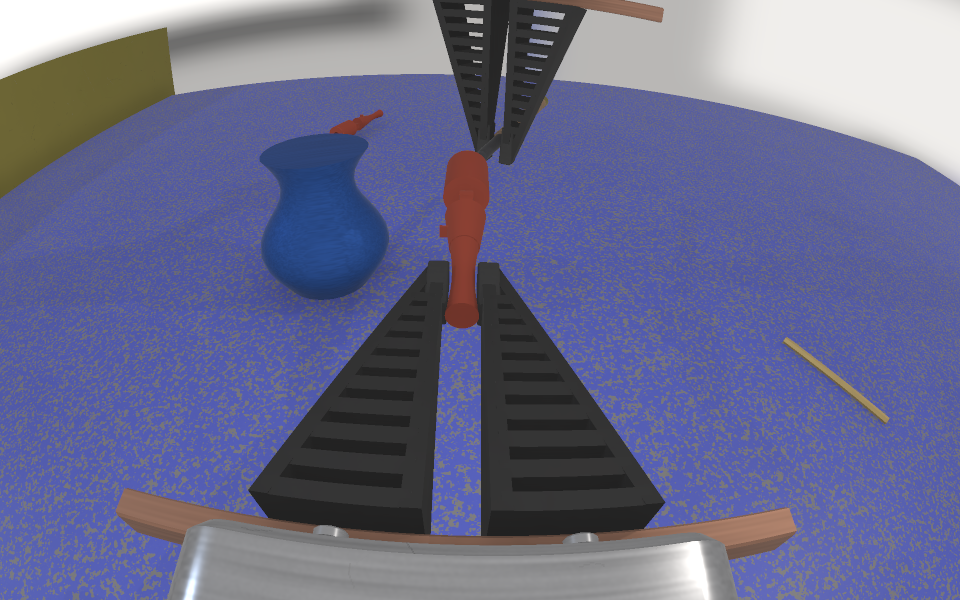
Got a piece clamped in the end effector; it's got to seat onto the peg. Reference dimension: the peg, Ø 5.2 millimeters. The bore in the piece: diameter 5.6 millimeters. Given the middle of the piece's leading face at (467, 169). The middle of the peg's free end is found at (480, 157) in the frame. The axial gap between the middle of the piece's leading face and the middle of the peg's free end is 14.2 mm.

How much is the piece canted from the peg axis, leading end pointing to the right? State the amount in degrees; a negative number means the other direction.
-21
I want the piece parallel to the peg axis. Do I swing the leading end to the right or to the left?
Right
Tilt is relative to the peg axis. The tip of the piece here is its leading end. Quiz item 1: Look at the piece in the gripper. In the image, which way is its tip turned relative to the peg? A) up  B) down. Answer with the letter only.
A
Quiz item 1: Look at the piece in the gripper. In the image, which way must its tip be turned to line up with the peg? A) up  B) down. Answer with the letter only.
B
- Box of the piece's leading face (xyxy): [446, 150, 488, 187]
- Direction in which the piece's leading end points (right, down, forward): [-0.01, -0.64, 0.77]
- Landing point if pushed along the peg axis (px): (480, 156)
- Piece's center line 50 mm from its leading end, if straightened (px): (405, 228)
